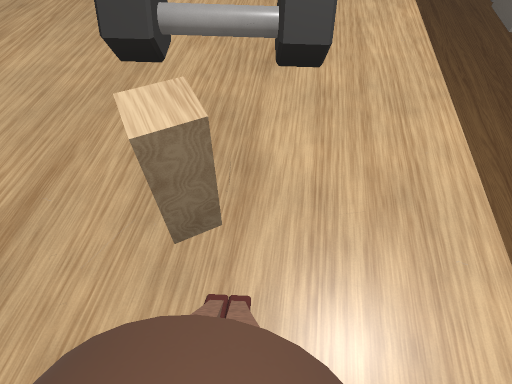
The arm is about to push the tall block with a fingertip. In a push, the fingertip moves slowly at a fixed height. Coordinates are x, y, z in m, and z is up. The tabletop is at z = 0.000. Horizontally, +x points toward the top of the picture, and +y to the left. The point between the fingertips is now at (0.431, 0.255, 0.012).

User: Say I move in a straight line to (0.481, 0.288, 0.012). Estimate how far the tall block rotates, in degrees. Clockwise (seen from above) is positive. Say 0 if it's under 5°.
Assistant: 35

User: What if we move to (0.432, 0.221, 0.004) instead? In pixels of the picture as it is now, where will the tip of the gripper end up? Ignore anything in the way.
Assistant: (299, 313)
